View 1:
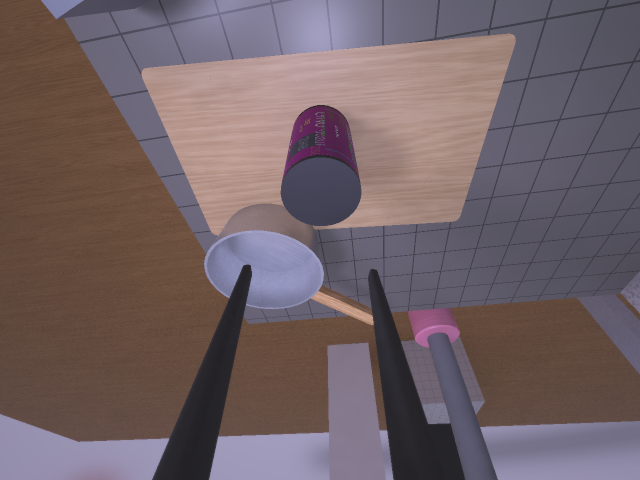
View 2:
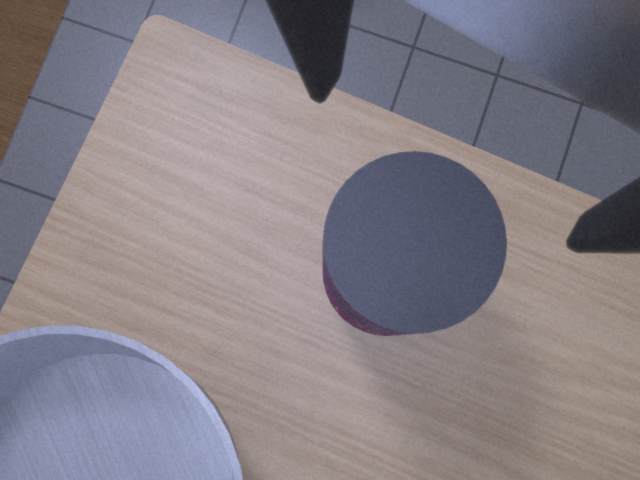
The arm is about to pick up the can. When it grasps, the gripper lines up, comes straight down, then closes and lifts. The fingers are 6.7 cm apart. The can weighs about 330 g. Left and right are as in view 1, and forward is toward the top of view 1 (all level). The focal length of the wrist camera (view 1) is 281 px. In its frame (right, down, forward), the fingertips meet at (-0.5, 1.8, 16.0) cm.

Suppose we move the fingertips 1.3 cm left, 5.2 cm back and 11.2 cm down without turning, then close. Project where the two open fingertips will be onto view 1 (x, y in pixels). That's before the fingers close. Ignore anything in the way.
(267, 219) and (335, 222)

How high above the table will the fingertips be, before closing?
9.9 cm

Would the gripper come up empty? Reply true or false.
true
